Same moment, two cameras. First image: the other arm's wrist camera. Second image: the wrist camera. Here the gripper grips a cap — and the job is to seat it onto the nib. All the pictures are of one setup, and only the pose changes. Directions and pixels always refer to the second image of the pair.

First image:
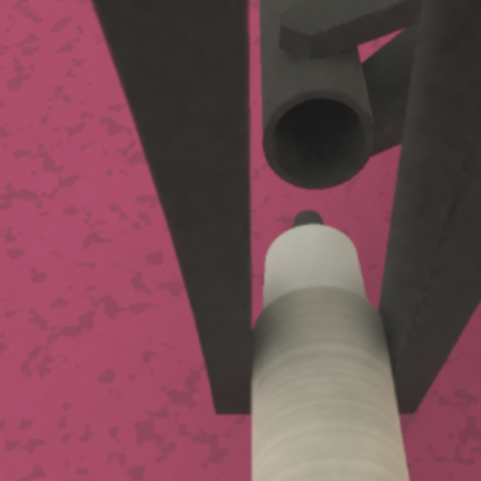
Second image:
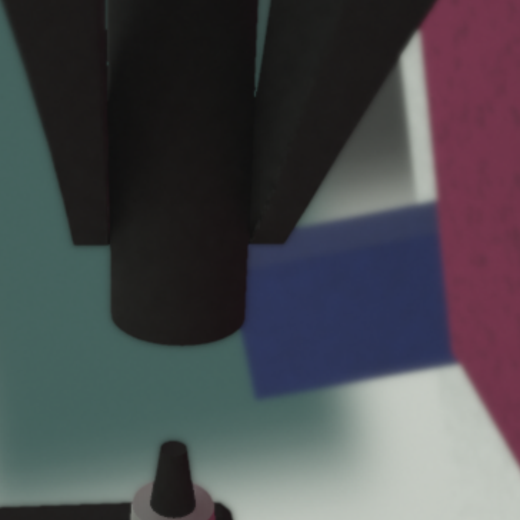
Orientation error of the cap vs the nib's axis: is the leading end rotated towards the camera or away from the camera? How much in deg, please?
0°

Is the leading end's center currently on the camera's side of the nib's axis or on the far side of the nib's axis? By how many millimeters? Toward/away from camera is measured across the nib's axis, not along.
2.5 mm to the camera's side
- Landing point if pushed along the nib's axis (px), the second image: (175, 459)
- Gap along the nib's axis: 20.1 mm

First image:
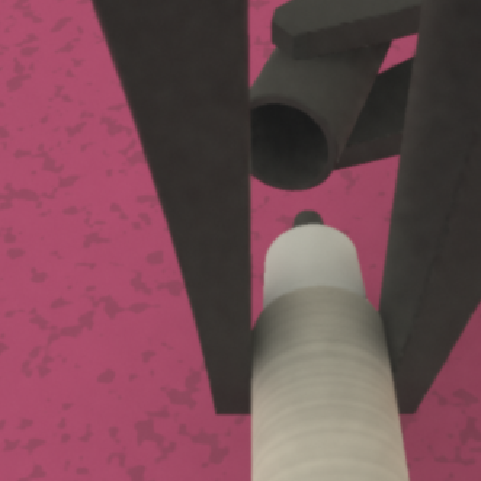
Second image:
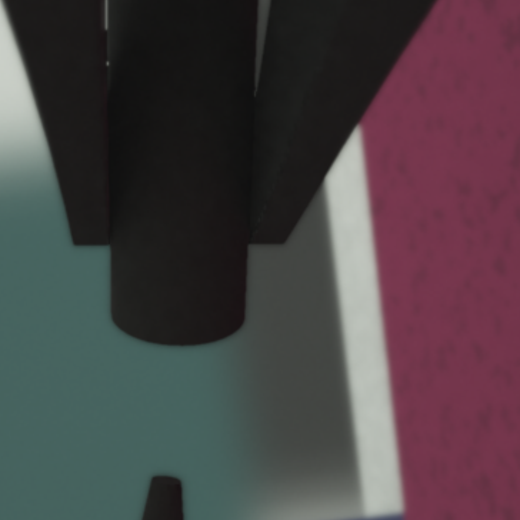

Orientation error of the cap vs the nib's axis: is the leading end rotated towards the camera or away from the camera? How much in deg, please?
20° away

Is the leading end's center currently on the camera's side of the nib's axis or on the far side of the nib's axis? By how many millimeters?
2.7 mm to the far side
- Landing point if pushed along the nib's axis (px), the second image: (164, 472)
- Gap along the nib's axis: 18.8 mm

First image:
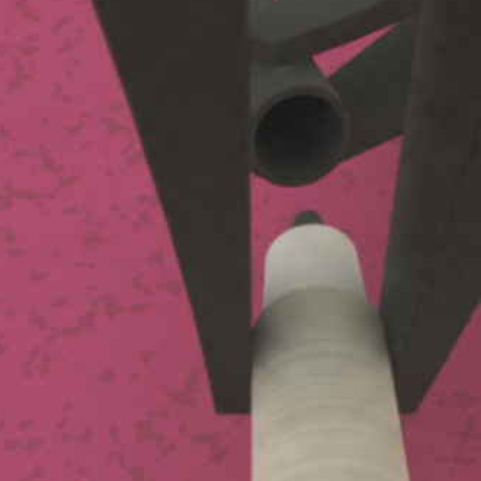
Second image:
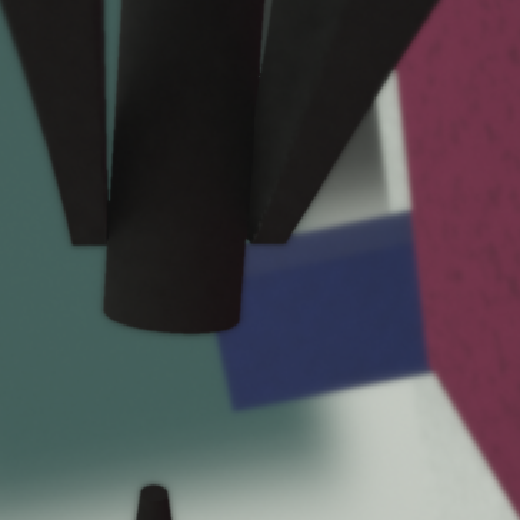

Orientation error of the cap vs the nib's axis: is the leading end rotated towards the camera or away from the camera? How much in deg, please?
11° towards

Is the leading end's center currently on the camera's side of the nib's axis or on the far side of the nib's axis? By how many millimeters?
0.2 mm to the far side
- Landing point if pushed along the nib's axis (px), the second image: (168, 492)
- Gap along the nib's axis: 24.2 mm

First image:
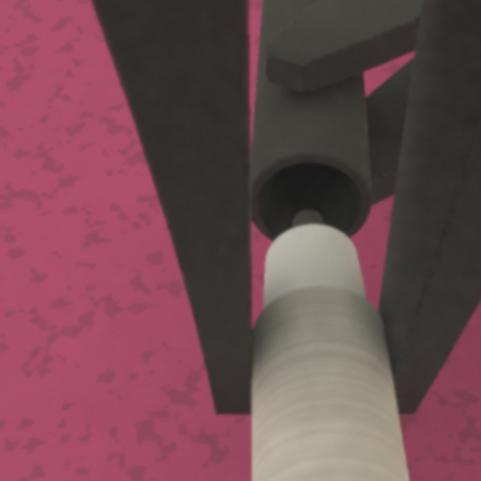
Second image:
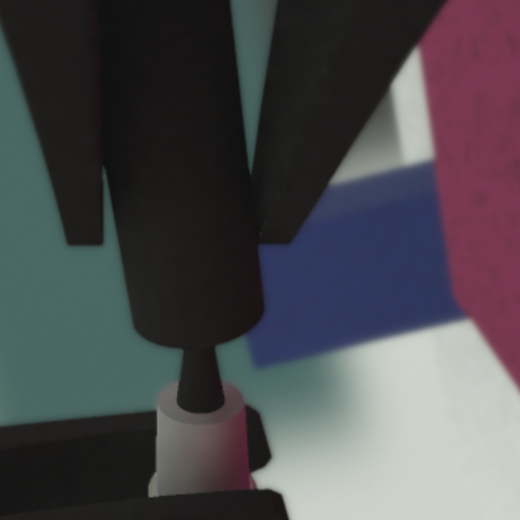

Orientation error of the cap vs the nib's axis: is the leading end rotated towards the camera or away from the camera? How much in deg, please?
3° away

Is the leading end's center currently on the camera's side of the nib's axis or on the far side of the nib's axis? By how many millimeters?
0.3 mm to the camera's side
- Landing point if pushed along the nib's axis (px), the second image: (199, 341)
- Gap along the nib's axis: 3.7 mm

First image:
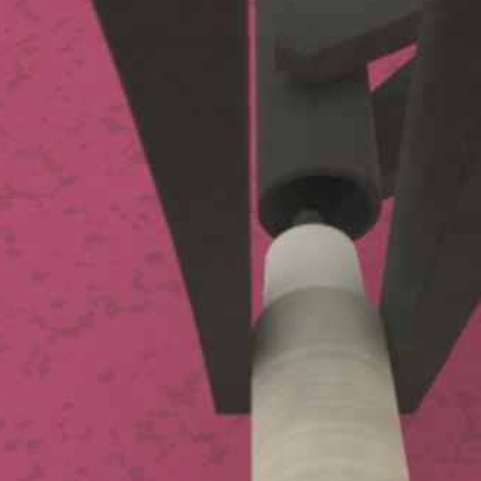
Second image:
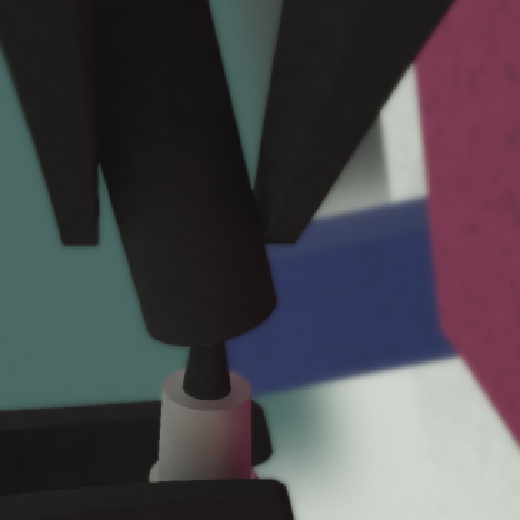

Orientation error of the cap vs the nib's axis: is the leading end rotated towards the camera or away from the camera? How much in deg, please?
2° away

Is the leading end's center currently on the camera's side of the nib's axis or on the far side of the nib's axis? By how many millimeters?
1.6 mm to the camera's side
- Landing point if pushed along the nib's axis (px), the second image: (210, 331)
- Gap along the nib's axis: 2.4 mm
